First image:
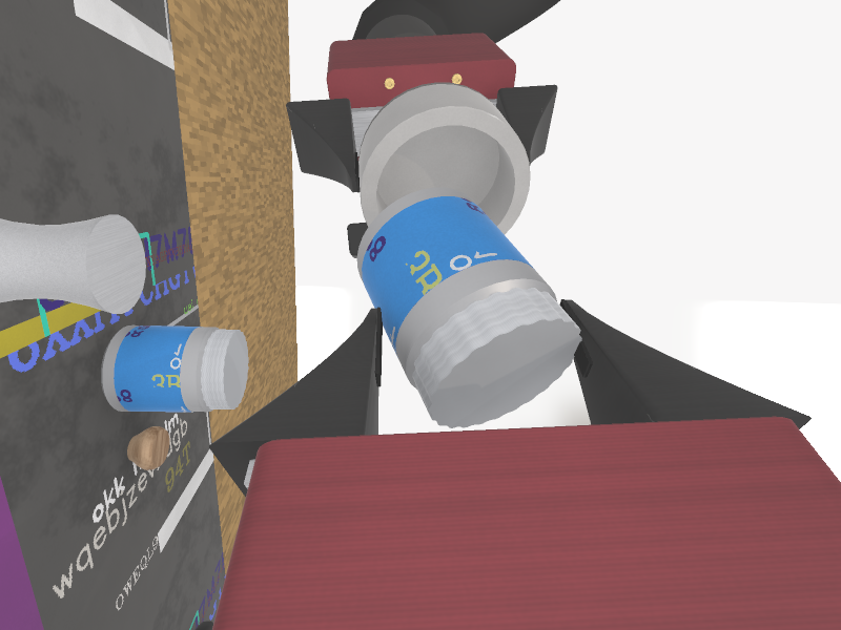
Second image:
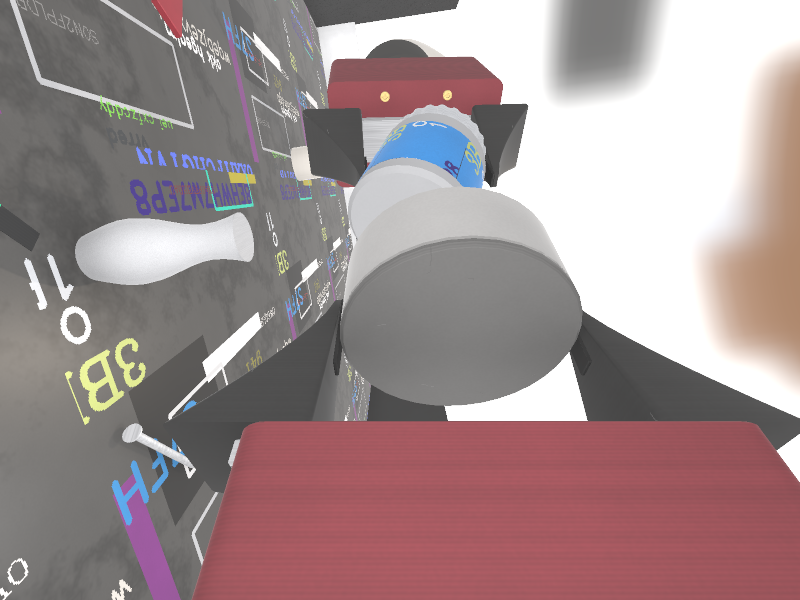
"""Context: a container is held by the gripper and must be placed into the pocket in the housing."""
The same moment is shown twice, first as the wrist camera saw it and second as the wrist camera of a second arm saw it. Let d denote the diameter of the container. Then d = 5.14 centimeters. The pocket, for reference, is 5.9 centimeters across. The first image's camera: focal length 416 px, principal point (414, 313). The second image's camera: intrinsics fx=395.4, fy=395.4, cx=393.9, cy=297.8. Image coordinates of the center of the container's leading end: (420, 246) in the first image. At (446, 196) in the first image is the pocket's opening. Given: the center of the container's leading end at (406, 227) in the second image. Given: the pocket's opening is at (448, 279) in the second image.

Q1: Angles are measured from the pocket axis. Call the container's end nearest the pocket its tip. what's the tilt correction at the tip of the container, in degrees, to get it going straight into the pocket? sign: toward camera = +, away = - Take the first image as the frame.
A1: -8°

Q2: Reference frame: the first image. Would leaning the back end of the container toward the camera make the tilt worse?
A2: No

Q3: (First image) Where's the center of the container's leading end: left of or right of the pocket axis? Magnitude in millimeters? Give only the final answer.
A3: 15.2 mm left

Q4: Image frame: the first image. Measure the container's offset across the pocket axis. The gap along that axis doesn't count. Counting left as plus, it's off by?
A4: 15.2 mm

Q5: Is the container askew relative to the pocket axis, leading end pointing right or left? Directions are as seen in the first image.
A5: Left
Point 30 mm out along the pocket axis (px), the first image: (460, 237)
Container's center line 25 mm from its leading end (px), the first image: (448, 289)
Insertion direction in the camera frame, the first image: [-0.12, -0.70, 0.70]
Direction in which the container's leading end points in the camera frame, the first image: [-0.38, -0.69, 0.61]
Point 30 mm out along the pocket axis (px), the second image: (441, 232)
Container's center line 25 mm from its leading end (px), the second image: (420, 194)
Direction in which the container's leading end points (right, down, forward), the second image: [-0.26, 0.70, -0.66]
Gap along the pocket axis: 27.3 mm
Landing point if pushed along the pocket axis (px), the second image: (408, 270)
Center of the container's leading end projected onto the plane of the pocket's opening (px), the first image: (412, 208)
